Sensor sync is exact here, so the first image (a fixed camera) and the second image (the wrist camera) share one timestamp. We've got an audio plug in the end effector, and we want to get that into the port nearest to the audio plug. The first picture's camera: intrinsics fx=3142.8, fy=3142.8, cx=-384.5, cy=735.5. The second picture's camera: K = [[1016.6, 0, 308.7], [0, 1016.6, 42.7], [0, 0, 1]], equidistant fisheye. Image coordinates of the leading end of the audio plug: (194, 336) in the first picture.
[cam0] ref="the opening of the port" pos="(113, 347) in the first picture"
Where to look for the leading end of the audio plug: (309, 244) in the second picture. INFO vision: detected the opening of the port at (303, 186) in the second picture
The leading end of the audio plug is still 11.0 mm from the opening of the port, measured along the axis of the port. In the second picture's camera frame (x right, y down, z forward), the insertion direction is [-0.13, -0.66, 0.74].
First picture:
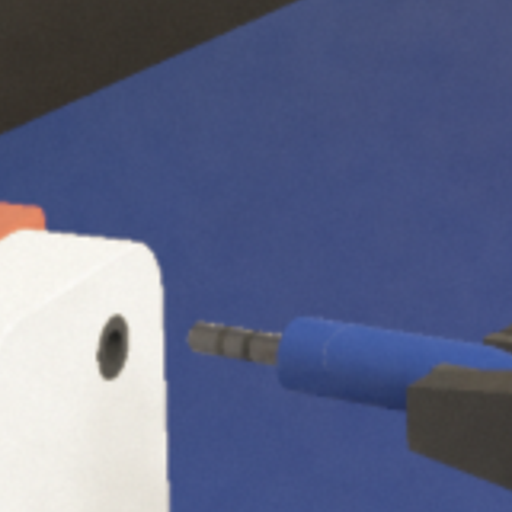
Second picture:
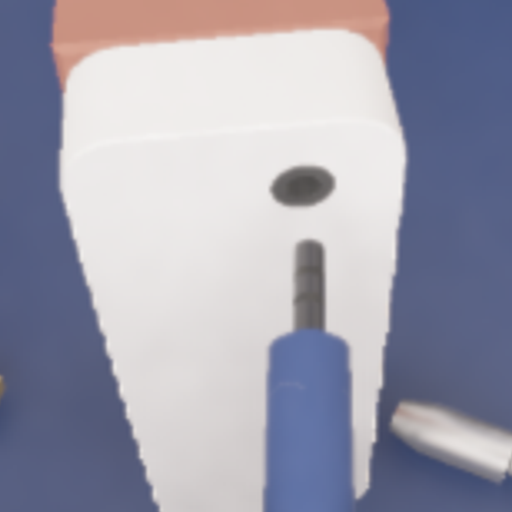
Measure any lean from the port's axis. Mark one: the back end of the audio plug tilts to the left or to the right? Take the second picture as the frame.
left

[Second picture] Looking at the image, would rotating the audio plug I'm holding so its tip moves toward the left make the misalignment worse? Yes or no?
No

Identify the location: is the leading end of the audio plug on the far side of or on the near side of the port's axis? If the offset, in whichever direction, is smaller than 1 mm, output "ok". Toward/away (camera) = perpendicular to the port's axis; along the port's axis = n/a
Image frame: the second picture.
Near side

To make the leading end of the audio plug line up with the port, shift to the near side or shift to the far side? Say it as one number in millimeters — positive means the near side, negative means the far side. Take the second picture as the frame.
-3.1

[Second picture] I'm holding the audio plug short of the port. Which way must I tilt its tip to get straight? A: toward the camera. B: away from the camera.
A

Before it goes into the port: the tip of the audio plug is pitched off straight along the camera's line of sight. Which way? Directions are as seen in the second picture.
Away from the lens

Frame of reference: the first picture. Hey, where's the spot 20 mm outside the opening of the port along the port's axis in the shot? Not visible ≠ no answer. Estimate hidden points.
(268, 368)

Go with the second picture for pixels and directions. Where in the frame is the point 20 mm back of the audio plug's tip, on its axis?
(309, 402)

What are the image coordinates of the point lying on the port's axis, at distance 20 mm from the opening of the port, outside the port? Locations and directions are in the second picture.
(326, 326)

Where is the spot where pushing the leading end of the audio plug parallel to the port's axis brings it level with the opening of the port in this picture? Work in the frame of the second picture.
(296, 170)

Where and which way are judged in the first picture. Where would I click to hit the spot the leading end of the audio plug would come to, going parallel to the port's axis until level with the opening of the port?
(109, 325)
